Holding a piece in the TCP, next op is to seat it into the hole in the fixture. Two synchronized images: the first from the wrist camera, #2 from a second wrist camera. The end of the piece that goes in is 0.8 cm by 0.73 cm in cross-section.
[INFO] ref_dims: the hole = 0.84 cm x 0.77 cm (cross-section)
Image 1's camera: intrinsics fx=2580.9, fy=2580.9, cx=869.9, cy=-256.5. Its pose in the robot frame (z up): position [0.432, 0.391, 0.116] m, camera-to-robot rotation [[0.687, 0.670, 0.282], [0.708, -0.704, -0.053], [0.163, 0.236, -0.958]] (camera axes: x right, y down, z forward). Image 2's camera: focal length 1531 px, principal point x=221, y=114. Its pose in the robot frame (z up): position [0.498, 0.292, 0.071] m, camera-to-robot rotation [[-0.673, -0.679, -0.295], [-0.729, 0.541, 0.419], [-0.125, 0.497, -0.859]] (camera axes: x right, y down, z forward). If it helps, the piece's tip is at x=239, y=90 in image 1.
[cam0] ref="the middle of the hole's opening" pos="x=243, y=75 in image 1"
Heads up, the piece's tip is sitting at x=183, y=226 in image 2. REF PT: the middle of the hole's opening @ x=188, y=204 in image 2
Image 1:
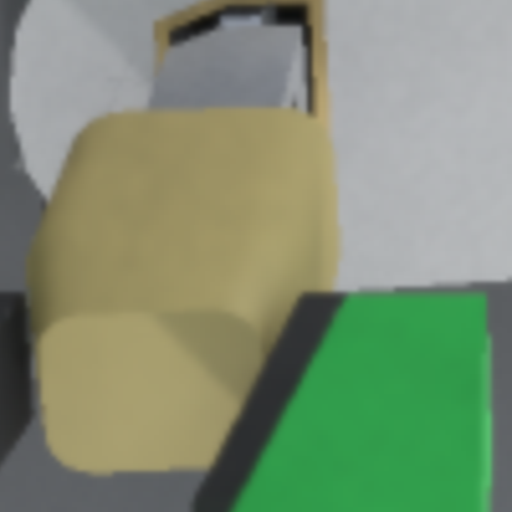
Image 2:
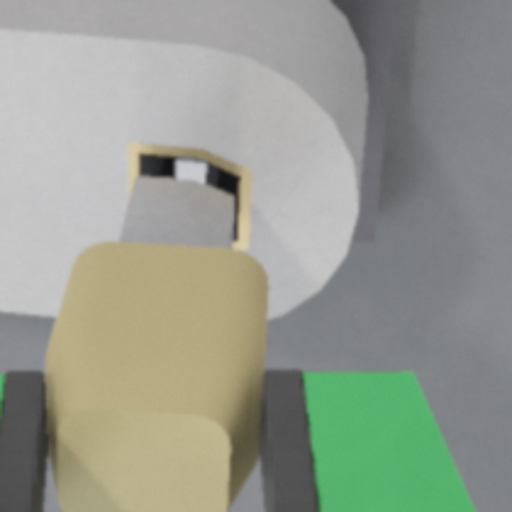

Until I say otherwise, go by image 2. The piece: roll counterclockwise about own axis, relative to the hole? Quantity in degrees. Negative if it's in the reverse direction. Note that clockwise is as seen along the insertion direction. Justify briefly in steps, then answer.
Across its tip, its midline runs from x=134, y=223 to x=233, y=229
Matched to the hole, that would run from x=134, y=223 to x=233, y=229
So it's rolled about 0°
Final answer: 0
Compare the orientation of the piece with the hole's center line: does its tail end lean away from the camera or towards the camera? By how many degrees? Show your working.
If it were straight, the piece would be seen about 35° from end-on
It's seen about 29° from end-on
Its tail end leans 35 - 29 = 6° towards the camera, so its tip points away from the camera
Final answer: 6° towards
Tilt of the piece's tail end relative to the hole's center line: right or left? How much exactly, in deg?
2° right
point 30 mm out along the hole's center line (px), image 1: x=196, y=316
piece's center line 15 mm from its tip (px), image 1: x=199, y=230
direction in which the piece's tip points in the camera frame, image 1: [-0.10, -0.34, 0.94]
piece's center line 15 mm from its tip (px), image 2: x=165, y=336
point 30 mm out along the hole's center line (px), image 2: x=115, y=485
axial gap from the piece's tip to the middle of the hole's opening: 2.7 mm
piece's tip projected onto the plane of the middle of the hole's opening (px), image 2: x=189, y=206
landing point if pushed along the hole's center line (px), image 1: x=242, y=73
